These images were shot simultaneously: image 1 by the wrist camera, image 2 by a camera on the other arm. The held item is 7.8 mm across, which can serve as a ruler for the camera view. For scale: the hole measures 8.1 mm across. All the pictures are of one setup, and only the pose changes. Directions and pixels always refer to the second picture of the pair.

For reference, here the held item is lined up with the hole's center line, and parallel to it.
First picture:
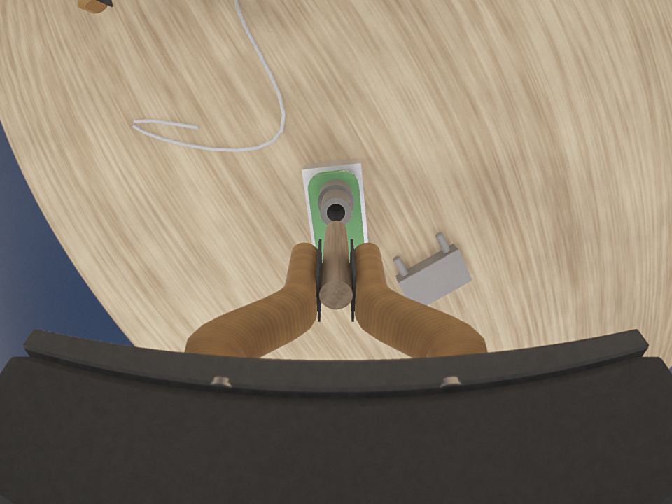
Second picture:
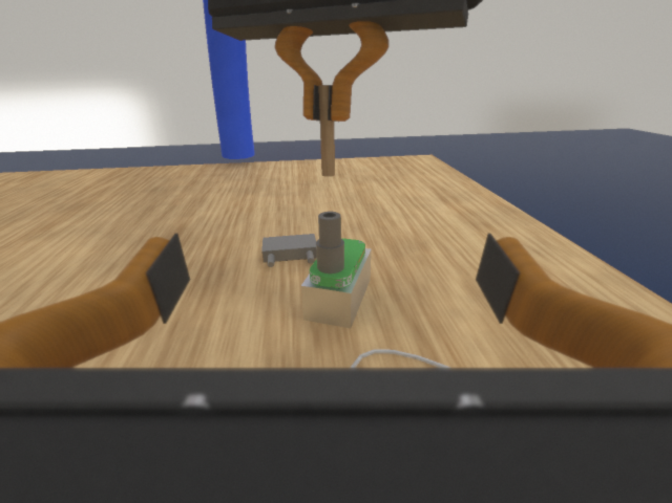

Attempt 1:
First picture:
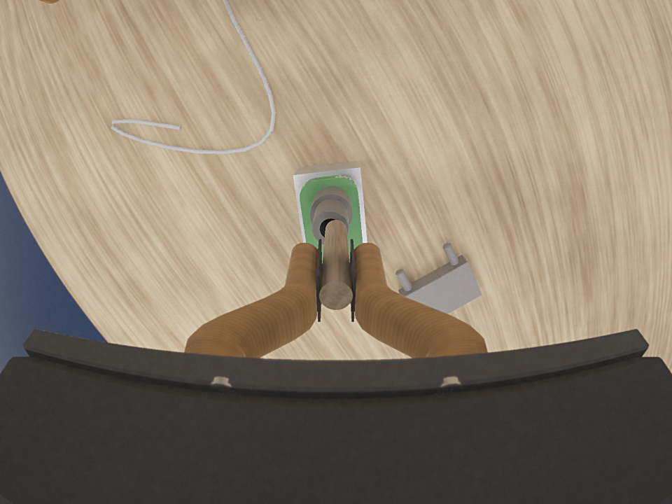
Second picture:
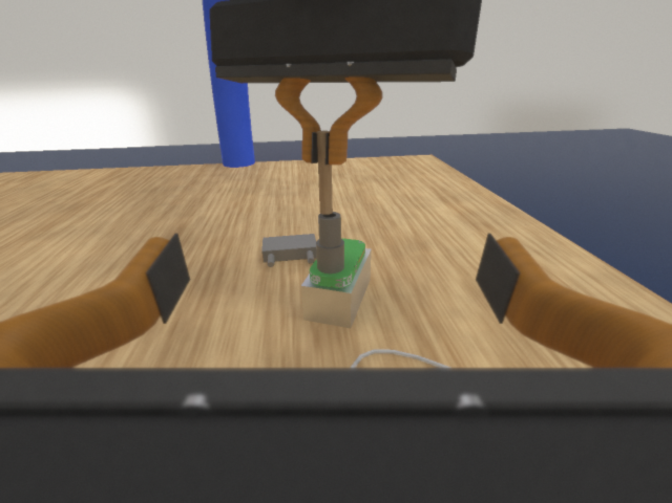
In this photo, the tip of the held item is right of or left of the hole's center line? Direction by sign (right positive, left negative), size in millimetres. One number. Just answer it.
-2
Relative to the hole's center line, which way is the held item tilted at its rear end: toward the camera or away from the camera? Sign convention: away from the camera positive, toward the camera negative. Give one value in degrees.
0
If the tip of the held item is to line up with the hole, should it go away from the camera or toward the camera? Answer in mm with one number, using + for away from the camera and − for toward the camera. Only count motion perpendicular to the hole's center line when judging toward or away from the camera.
-1
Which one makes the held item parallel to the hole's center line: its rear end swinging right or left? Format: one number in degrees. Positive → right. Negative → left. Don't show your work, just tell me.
0

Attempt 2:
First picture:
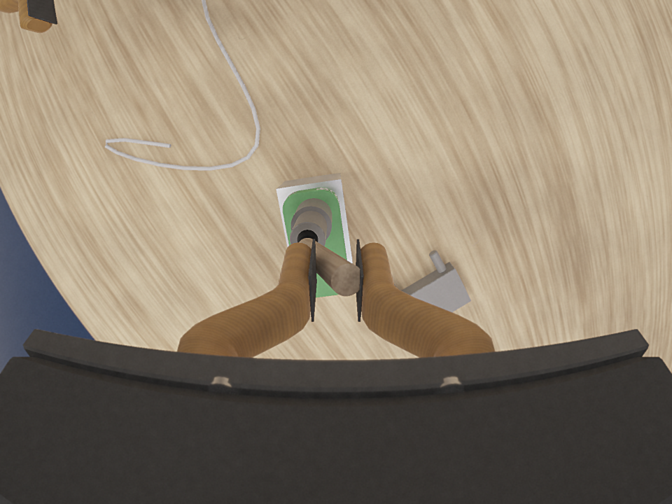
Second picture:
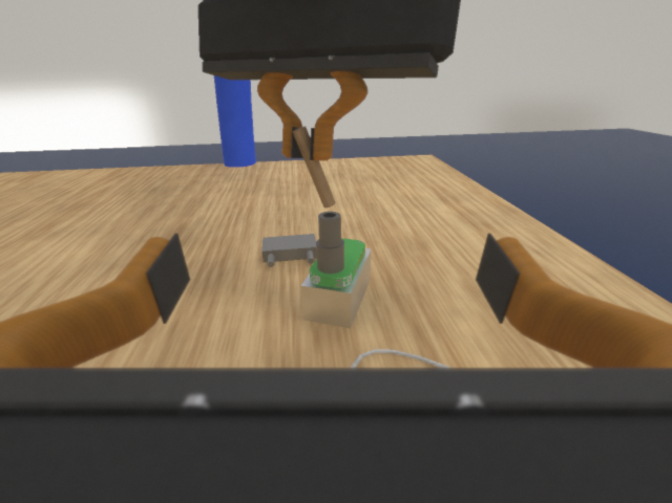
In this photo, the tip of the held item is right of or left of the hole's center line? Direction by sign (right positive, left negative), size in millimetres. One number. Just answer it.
0
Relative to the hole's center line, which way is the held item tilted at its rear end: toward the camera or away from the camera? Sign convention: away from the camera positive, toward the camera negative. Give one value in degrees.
-2
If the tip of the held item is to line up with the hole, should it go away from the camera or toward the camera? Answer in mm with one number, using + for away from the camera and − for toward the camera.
-1
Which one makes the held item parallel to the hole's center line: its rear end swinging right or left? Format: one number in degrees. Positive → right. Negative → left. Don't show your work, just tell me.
19

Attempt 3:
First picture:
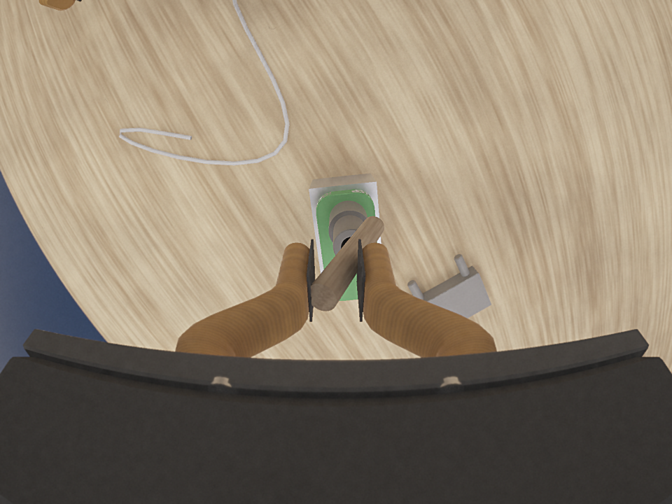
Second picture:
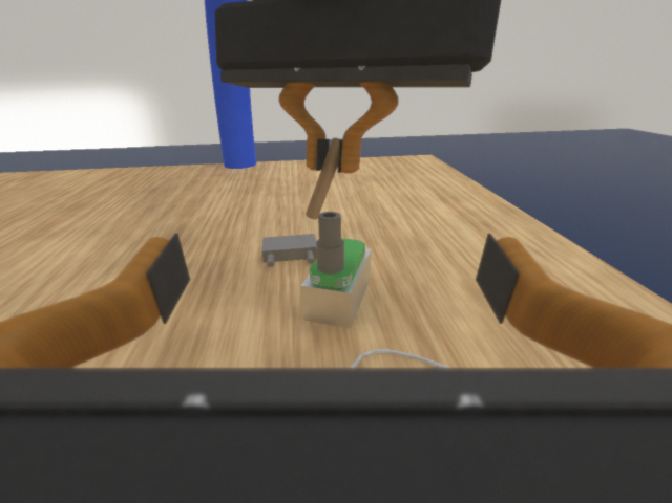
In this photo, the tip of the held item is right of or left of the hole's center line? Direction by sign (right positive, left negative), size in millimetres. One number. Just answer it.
-11
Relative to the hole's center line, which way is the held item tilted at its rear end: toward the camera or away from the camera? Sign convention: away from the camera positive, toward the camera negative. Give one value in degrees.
-5
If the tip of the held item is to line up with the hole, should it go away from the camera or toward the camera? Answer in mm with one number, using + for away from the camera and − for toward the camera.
4
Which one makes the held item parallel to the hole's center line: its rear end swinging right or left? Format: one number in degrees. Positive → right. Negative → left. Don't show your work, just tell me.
-21
